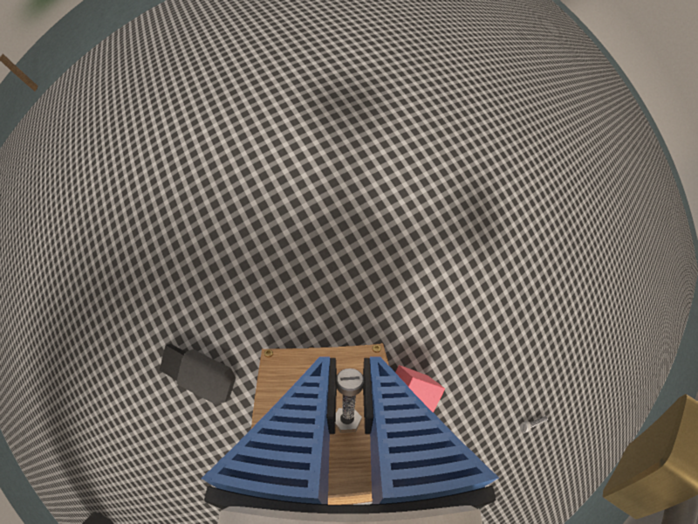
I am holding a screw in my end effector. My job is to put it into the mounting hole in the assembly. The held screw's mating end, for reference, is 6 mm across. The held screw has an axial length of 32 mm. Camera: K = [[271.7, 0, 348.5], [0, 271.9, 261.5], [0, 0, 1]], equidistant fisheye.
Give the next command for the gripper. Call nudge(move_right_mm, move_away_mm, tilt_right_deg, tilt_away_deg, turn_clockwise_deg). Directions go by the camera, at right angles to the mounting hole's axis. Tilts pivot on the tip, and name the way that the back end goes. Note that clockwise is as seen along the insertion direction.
nudge(-0.4, 0.4, 0, 0, 0)
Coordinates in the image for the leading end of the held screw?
[348, 414]
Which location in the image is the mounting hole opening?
[347, 418]
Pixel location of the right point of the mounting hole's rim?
[354, 418]
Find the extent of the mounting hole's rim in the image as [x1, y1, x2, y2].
[340, 412, 354, 424]
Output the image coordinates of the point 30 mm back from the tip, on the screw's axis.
[349, 381]
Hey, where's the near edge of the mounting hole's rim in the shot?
[346, 424]
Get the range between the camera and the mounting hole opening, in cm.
14.5 cm
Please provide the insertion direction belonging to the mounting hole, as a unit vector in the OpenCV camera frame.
[-0.03, 0.86, 0.51]
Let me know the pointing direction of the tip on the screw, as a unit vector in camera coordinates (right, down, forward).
[-0.03, 0.86, 0.51]
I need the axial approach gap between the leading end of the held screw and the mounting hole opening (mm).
5.5 mm
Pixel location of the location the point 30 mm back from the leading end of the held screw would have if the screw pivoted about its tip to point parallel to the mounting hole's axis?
[349, 381]
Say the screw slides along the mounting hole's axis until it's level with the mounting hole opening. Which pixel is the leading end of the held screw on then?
[347, 419]
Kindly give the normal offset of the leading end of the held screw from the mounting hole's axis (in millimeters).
0.6 mm
